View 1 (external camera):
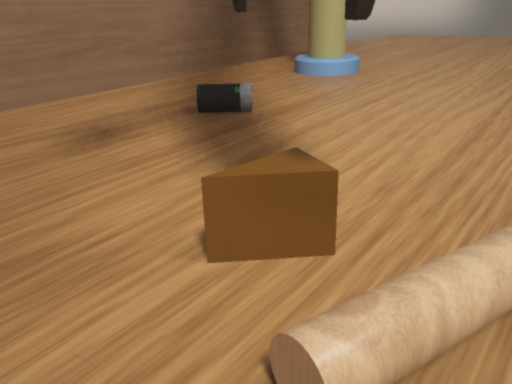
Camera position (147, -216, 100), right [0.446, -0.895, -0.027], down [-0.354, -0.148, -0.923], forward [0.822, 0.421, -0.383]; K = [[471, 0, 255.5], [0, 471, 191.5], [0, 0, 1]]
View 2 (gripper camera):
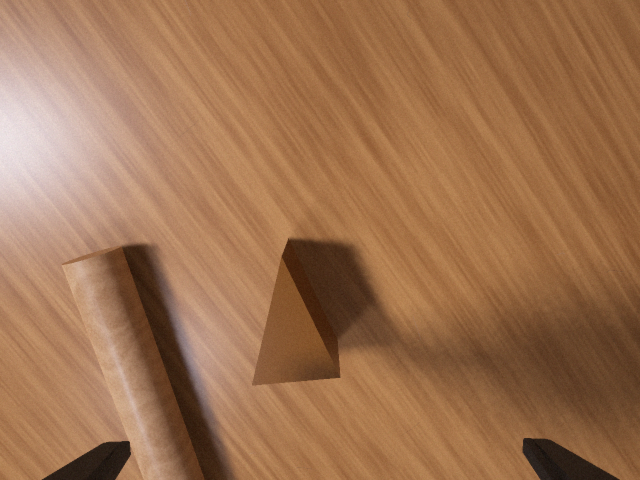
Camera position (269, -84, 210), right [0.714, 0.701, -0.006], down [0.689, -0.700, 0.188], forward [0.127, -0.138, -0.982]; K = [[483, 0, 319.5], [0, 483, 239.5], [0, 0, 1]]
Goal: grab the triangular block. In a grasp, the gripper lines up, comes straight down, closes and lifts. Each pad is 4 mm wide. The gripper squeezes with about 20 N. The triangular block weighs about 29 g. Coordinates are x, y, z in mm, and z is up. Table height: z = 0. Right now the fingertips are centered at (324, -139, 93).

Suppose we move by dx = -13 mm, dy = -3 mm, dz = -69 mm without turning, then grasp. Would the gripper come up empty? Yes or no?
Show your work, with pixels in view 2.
Open fingertips: (167, 328) and (426, 326)
Their height above the table: 24 mm
Way in: clear.
The fingers overlap it by 13 mm from their tips.
Width at the pads: 23 mm
Once gripped, the pads press on it about 20° from head-on.
Weight: about 29 g
Center of mass: (294, 323), 1 mm horizontally from the middle of where it's gripped
The pads can hold that.
Answer: No
